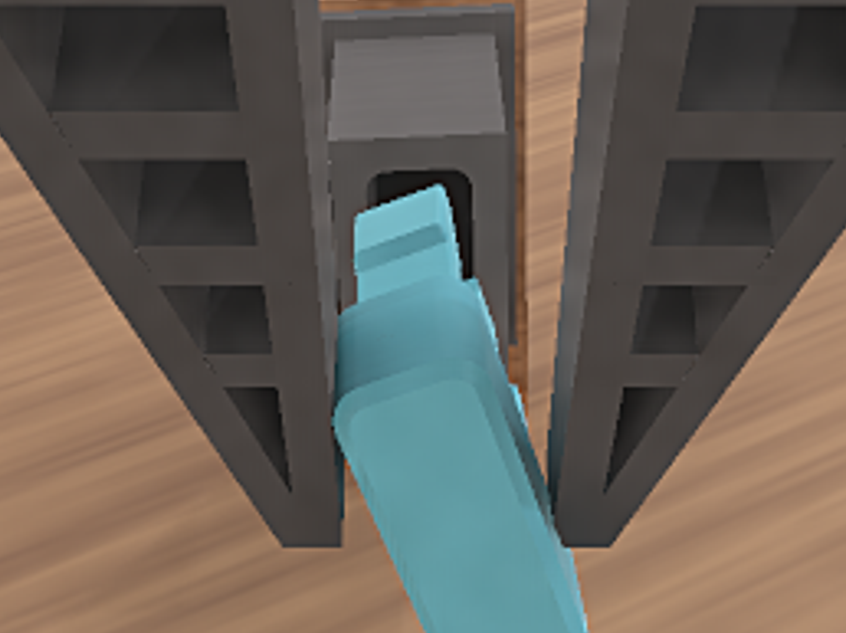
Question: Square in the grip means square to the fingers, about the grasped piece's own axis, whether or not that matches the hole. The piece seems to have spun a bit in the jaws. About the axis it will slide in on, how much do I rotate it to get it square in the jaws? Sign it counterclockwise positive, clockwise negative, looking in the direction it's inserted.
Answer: -20°
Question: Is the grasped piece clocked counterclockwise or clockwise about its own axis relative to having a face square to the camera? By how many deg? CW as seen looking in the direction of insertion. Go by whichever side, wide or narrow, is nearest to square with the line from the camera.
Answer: Counterclockwise, 13°
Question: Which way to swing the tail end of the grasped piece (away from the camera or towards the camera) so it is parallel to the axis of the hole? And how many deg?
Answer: Away, 3°
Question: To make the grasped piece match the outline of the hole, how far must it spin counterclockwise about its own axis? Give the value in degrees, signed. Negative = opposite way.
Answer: -17
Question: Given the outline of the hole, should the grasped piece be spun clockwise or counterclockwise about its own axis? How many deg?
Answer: Clockwise, 17°
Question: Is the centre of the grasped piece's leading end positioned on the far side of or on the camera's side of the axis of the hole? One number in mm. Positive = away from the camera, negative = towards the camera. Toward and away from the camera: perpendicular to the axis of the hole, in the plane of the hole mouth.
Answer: -4.1
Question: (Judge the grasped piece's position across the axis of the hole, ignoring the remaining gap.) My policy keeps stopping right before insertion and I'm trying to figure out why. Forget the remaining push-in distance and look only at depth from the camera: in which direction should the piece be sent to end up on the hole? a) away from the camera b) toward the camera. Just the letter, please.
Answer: a
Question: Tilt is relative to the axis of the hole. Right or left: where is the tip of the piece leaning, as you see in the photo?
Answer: left
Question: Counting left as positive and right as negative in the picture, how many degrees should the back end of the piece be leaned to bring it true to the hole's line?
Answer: 2°
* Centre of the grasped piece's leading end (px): (441, 314)
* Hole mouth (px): (424, 304)
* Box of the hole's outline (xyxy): [366, 169, 477, 426]
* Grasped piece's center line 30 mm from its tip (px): (464, 500)
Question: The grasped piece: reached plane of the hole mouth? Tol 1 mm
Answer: No
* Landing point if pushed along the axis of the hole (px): (439, 262)
